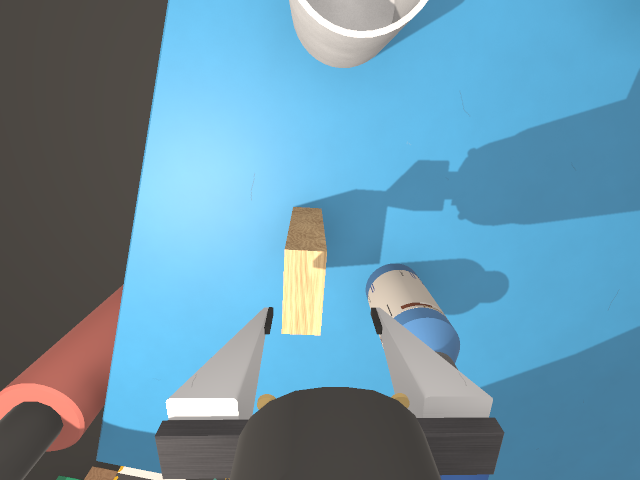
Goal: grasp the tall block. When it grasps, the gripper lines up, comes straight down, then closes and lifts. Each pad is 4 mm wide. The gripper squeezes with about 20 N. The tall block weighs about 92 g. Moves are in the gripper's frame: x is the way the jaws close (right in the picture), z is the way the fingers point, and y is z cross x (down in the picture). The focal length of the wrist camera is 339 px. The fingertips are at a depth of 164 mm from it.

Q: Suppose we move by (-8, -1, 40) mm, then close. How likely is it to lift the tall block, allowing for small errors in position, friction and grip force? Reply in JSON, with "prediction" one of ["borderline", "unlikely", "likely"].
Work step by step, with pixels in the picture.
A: Open fingertips: (266, 274) and (345, 274)
Their height above the table: 109 mm
Way in: clear.
Between the pads: nothing. They close 3 mm short of it.
Answer: {"prediction": "unlikely"}

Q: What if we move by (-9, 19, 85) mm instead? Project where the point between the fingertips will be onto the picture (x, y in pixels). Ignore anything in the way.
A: (306, 272)

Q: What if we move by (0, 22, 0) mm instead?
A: (321, 348)

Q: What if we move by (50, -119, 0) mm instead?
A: (461, 30)

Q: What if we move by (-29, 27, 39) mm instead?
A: (272, 315)

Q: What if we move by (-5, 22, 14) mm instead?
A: (310, 333)

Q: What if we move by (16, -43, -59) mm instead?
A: (388, 287)

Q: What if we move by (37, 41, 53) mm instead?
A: (373, 322)

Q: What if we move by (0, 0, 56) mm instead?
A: (319, 264)
